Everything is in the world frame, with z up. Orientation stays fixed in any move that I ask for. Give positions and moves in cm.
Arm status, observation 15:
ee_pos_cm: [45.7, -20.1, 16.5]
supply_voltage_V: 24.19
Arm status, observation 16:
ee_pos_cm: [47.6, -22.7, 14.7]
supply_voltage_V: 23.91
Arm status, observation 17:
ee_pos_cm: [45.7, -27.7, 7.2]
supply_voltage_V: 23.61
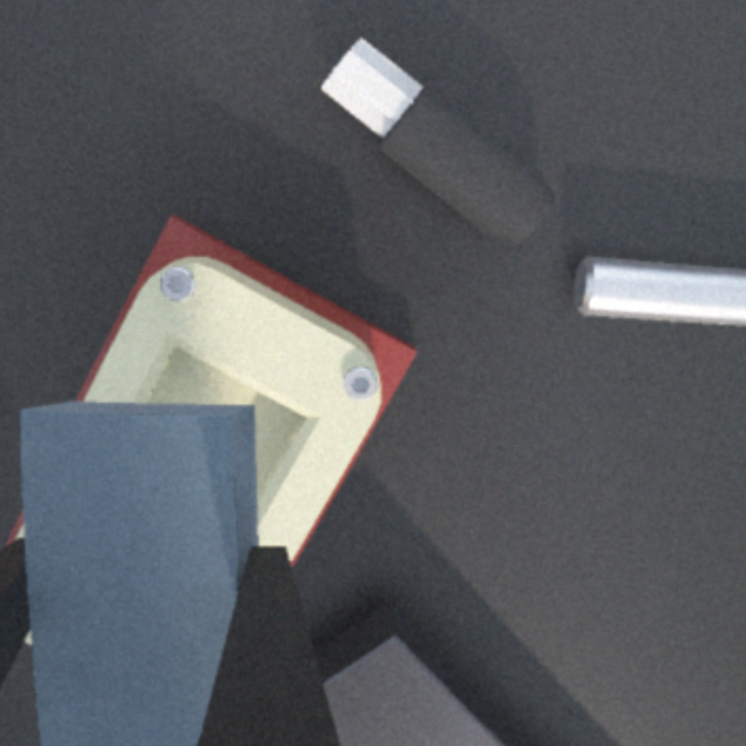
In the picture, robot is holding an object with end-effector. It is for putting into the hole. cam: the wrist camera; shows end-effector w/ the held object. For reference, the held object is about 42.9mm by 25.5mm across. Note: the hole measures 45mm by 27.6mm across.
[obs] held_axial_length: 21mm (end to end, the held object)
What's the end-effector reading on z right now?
7.2 cm
